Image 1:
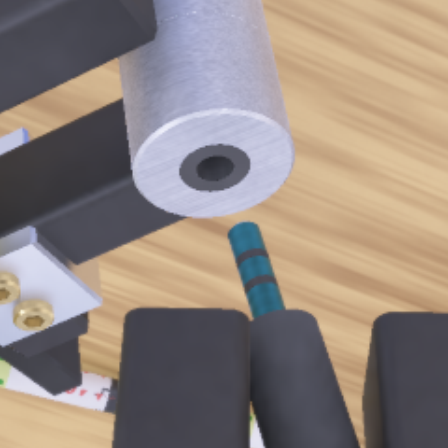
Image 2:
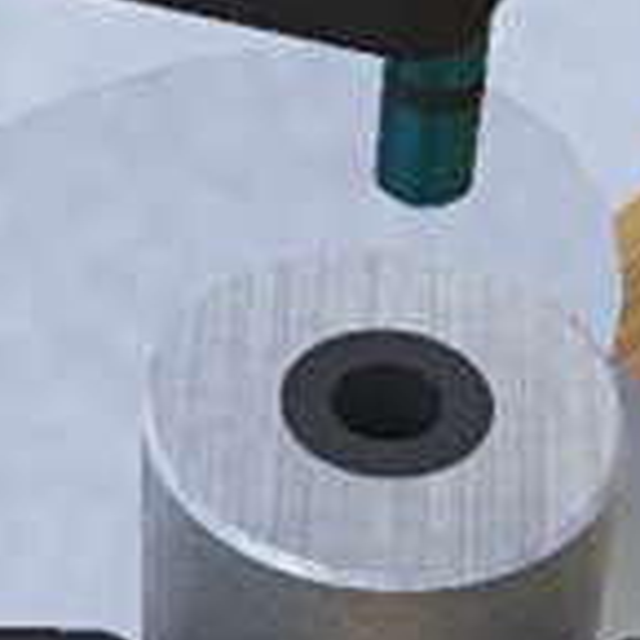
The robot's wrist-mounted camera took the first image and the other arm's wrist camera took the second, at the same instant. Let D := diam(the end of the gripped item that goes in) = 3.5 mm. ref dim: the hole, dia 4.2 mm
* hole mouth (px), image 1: (214, 168)
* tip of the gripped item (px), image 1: (242, 228)
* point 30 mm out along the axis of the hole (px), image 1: (256, 405)
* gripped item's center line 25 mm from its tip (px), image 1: (306, 428)
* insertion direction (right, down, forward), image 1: [-0.15, -0.81, 0.57]
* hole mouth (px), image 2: (386, 402)
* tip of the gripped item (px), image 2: (422, 190)
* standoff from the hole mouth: 8.7 mm
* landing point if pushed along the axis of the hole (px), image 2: (405, 373)
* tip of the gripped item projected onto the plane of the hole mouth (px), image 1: (230, 166)

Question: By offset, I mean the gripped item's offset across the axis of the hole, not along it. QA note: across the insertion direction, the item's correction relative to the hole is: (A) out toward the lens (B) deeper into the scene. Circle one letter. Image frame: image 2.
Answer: A

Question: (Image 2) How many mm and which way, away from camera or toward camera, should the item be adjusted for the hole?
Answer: 1.7 mm toward the camera.

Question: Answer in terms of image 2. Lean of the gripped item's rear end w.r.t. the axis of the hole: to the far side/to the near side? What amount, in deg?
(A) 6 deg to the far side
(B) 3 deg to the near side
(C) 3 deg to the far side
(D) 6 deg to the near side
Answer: A

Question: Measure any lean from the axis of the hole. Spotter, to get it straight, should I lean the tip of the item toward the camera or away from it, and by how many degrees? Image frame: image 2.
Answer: Away from the camera, 6°

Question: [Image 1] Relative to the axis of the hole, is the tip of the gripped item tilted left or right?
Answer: left

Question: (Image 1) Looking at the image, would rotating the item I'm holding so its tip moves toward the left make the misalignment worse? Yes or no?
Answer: Yes
